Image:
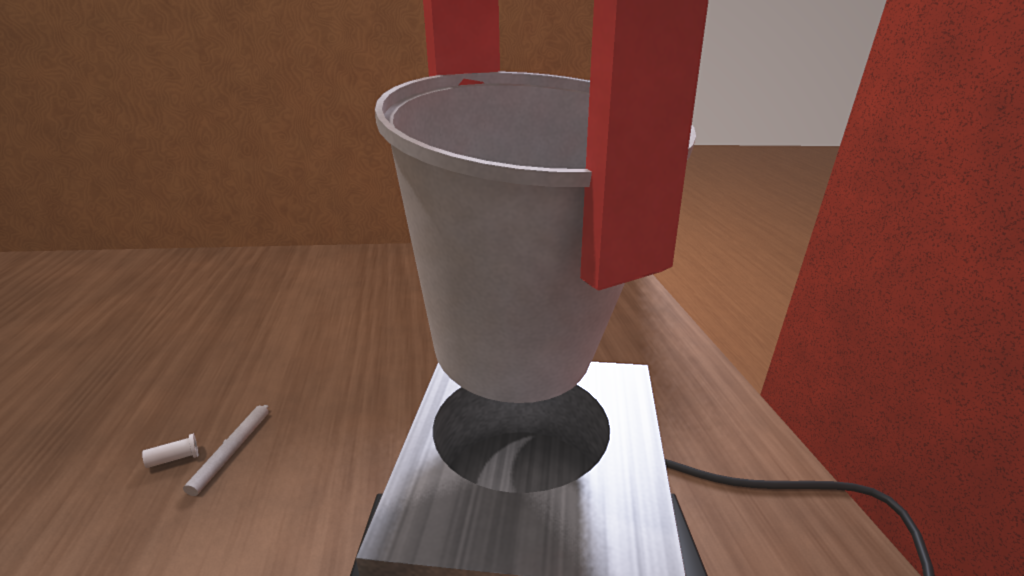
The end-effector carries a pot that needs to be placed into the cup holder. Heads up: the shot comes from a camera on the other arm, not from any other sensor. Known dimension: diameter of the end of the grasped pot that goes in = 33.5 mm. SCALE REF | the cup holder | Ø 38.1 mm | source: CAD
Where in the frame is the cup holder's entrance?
(521, 422)
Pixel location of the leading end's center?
(513, 344)
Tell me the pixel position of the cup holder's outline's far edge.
(520, 370)
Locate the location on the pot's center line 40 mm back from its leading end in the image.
(530, 167)
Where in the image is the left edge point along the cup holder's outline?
(433, 423)
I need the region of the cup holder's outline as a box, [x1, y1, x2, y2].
[433, 370, 610, 492]
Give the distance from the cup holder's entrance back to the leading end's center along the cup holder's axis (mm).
15.6 mm
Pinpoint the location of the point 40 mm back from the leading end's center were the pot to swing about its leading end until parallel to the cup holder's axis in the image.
(510, 157)
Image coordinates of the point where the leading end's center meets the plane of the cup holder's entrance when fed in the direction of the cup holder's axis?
(514, 402)
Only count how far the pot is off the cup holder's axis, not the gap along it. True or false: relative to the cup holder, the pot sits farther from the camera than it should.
True
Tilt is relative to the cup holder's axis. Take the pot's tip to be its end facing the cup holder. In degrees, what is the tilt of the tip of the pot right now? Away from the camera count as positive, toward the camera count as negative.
+7.8°
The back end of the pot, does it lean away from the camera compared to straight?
No
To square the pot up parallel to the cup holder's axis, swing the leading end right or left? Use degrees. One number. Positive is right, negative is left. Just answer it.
4.9
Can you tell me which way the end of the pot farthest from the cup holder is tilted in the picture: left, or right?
Right
